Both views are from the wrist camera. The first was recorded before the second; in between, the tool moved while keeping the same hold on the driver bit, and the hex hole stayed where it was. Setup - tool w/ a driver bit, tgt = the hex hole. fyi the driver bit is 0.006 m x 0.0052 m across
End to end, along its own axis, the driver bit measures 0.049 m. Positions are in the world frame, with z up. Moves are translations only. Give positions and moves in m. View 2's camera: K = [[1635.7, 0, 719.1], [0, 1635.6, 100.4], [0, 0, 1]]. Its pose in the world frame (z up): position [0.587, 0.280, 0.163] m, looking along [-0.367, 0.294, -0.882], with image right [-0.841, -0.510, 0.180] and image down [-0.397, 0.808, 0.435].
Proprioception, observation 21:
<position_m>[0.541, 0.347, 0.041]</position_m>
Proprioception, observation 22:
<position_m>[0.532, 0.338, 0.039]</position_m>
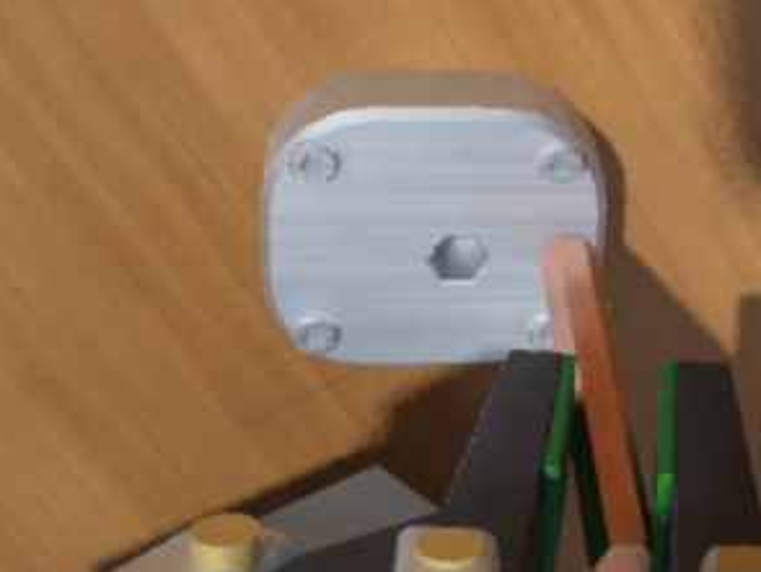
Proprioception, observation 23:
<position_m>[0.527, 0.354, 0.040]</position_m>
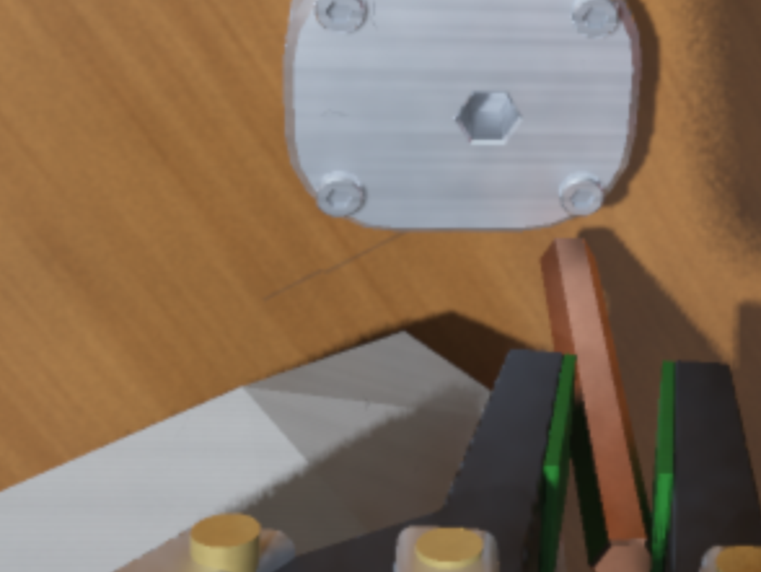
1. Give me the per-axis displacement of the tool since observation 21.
[-0.014, 0.007, -0.001]

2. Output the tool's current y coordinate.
0.354

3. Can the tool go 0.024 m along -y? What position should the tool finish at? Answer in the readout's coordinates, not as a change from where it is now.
[0.527, 0.330, 0.040]
